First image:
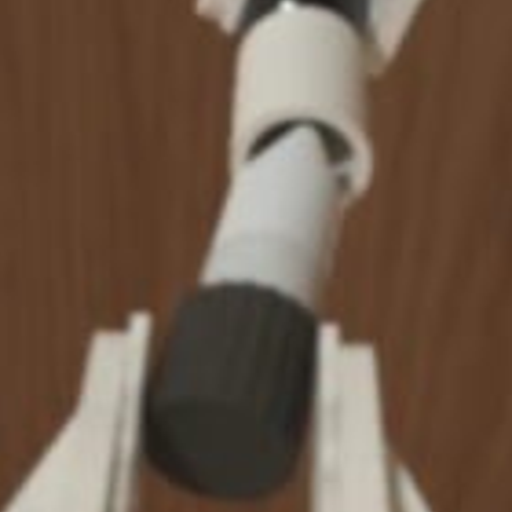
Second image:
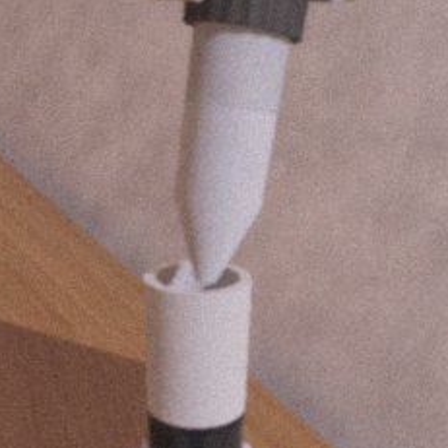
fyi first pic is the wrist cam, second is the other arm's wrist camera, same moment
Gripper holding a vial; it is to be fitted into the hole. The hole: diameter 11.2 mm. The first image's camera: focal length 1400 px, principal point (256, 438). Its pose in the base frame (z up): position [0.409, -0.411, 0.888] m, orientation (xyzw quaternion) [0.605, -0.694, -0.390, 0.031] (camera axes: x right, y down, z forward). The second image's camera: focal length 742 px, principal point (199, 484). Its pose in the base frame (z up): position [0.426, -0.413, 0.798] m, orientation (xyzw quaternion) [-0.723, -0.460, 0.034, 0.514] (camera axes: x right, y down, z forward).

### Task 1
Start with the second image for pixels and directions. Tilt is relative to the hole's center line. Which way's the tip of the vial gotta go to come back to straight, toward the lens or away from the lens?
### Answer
Away
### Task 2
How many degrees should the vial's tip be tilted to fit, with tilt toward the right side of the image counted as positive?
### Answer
8°
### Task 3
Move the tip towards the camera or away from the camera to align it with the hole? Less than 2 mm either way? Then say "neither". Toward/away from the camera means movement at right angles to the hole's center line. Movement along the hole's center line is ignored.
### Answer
away
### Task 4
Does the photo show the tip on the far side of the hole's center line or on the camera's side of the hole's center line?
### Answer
camera's side
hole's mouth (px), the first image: (301, 165)
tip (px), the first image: (306, 136)
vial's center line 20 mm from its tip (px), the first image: (265, 278)
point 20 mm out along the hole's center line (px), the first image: (299, 296)
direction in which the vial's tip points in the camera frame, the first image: [0.20, -0.76, 0.61]
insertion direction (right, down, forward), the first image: [0.03, -0.72, 0.69]
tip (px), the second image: (205, 280)
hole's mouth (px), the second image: (197, 276)
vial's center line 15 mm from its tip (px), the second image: (224, 151)
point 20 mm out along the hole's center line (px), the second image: (199, 104)
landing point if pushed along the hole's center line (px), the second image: (204, 286)
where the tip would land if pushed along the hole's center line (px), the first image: (306, 132)
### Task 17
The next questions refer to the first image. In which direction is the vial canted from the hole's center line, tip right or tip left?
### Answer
right
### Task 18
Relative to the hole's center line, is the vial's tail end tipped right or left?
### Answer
left
